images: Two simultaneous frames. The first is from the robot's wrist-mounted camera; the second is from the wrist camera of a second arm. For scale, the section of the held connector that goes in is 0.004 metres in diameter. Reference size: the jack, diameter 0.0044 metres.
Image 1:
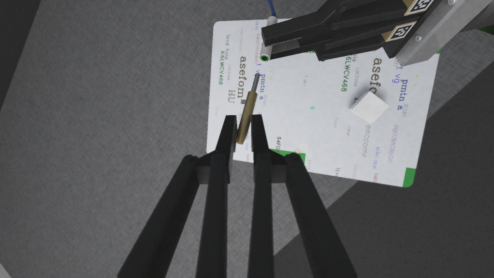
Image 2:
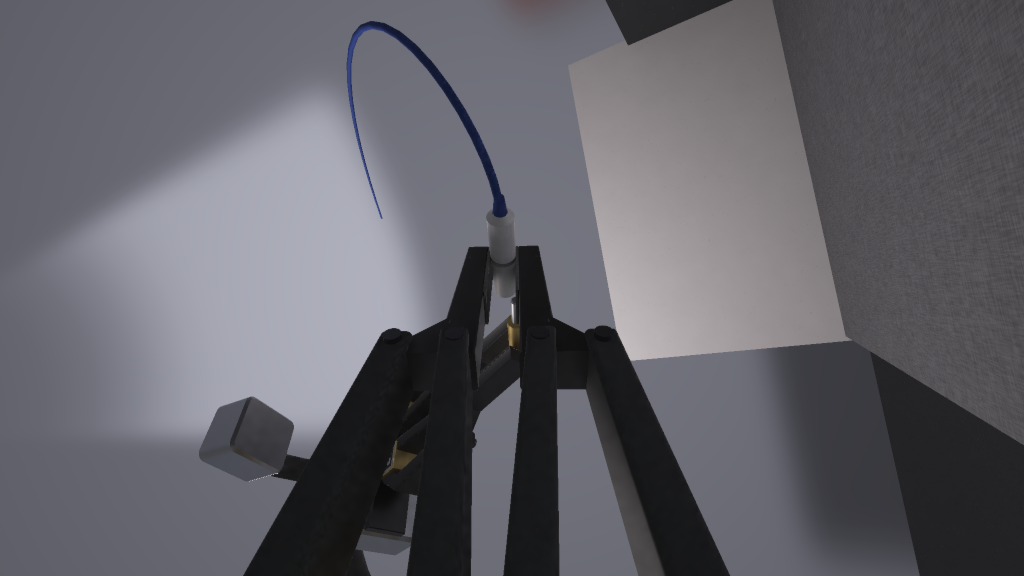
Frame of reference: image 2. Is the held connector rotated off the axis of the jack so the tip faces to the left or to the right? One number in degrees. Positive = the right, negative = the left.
0
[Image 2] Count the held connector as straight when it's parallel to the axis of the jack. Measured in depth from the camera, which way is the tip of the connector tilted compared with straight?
Toward the camera
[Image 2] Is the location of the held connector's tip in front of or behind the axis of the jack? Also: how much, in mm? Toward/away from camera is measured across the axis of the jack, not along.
Behind, 3 mm
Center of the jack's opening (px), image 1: (264, 58)
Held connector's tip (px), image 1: (258, 73)
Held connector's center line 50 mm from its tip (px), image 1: (242, 132)
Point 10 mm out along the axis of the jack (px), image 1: (262, 68)
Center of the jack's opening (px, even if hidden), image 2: (505, 288)
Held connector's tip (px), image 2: (515, 299)
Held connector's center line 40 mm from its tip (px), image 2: (516, 342)
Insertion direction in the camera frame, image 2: [-0.03, -0.57, -0.82]
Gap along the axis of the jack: 12 mm
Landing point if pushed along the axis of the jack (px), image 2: (514, 282)
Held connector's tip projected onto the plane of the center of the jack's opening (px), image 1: (260, 60)
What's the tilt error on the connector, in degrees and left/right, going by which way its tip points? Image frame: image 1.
2° right
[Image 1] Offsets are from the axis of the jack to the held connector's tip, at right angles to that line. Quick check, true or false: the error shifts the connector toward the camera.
False
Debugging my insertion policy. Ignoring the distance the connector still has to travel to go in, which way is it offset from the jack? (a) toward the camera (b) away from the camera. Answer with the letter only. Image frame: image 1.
b
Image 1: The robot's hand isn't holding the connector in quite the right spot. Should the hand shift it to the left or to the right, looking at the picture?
It should shift it to the right.
